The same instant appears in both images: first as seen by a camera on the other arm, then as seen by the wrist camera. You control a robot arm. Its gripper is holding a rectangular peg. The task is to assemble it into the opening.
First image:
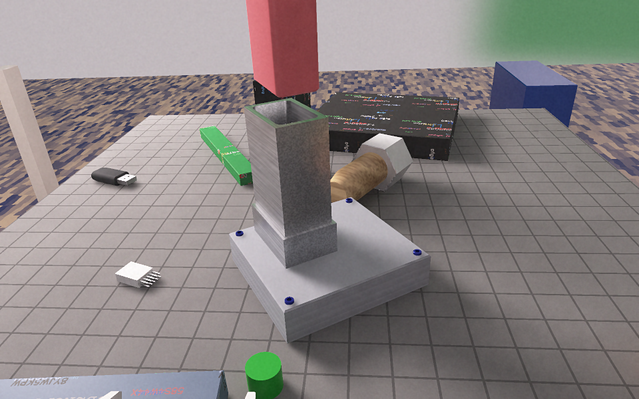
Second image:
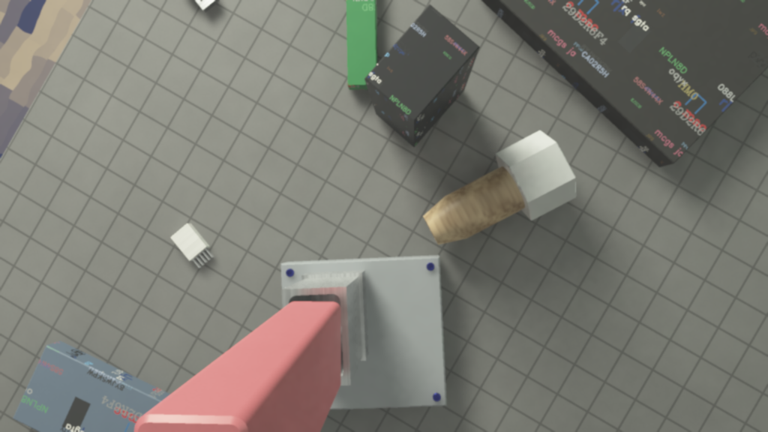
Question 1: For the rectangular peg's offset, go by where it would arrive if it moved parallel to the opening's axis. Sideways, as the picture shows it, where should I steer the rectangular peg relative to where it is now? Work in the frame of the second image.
Further left
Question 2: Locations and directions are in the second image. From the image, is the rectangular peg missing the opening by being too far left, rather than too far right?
No
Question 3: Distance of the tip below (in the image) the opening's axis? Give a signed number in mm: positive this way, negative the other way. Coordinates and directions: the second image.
1.1
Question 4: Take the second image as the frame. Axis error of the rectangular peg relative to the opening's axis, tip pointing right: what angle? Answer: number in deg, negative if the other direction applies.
1
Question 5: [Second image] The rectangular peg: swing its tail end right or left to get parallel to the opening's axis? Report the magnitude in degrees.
Right, 1°
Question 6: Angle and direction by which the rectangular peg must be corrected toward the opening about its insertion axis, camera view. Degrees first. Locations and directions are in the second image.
3° counterclockwise
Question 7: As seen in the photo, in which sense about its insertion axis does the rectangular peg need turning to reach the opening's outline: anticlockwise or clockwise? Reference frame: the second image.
anticlockwise
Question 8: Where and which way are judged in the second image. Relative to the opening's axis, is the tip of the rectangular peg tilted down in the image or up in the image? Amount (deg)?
Up, 2°
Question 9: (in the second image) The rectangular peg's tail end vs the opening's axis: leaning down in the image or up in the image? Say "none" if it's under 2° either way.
Down
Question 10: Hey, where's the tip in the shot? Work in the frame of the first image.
(285, 85)
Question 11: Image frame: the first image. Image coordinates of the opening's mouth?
(284, 111)
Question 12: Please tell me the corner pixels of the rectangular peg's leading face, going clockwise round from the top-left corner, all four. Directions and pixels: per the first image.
(255, 80), (290, 74), (318, 91), (279, 98)
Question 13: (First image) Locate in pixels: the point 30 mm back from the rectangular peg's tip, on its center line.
(281, 24)
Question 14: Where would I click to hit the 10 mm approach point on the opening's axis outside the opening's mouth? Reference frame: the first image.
(282, 93)
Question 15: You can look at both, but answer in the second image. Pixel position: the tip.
(314, 345)
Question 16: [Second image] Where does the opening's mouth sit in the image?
(316, 337)
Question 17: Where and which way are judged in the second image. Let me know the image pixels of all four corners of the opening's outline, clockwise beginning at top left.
(288, 295), (339, 293), (343, 378), (292, 380)
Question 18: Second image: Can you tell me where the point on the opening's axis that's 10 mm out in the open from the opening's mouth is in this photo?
(312, 341)
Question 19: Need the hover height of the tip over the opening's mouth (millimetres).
14.1 mm
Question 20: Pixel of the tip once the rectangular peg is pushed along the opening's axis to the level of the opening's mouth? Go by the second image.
(319, 339)
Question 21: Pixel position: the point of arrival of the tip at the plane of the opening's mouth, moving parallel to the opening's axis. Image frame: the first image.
(287, 111)
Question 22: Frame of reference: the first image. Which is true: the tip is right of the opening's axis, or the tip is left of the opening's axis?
Right
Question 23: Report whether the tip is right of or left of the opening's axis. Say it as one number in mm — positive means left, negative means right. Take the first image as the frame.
-1.8
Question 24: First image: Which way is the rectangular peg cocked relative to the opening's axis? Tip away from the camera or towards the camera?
Away
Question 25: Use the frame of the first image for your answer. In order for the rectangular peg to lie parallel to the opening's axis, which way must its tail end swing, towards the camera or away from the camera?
Away
